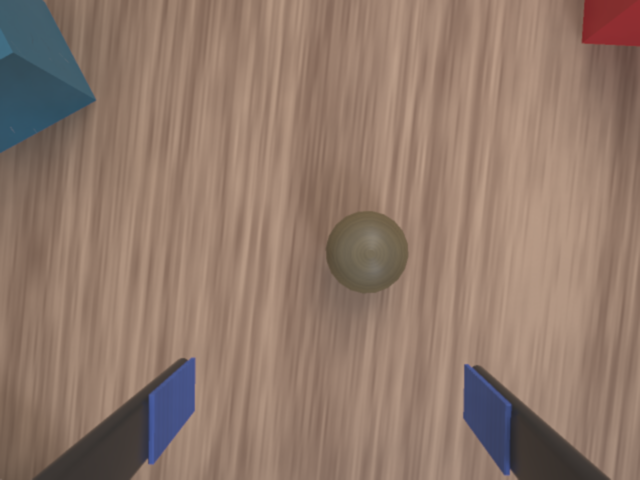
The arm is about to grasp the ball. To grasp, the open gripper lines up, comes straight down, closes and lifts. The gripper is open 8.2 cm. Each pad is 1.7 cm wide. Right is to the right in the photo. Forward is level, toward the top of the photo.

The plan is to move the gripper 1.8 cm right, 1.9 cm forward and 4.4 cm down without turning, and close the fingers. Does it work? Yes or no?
No

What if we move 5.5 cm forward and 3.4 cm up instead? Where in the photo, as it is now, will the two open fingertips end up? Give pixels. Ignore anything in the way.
(146, 195) and (512, 200)

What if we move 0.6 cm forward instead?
(195, 364) and (463, 370)

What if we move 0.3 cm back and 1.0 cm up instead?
(183, 409) and (474, 416)

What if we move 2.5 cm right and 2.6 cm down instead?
(286, 360) and (511, 365)

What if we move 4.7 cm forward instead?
(194, 231) and (464, 235)

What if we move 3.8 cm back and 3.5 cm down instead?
(223, 449) and (433, 455)

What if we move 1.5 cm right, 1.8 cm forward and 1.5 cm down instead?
(254, 317) and (495, 322)

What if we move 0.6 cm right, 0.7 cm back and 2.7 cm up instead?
(186, 449) and (524, 460)
